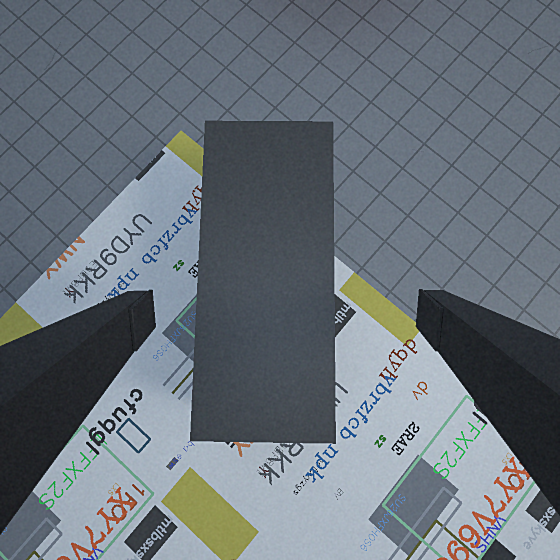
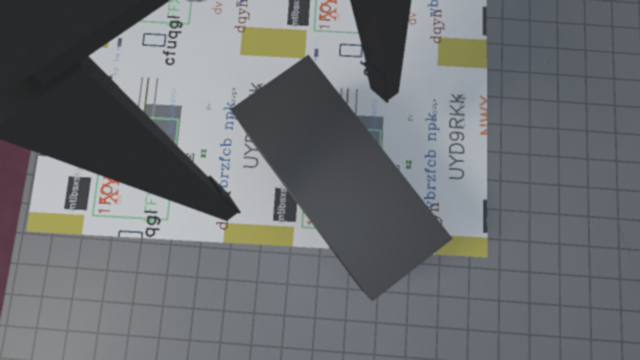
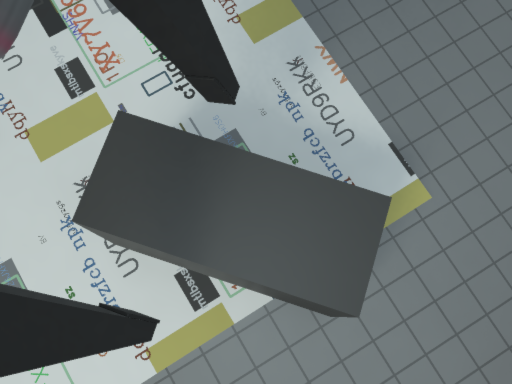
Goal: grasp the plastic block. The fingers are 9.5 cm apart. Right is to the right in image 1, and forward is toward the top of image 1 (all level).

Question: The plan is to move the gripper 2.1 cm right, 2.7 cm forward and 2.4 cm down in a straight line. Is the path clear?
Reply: No
